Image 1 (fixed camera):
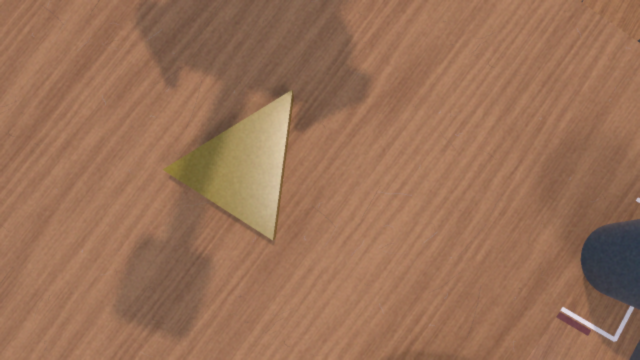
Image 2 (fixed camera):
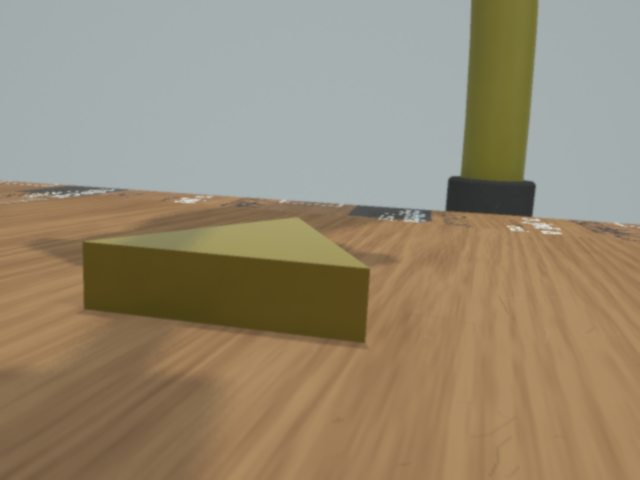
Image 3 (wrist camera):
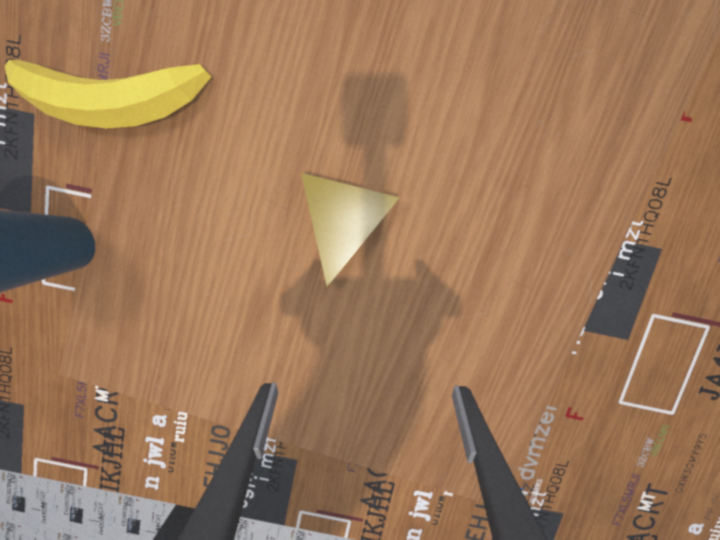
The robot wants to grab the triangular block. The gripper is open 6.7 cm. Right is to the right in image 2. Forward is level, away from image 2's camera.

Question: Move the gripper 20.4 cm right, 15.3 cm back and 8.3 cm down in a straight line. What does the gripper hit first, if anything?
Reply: Nothing
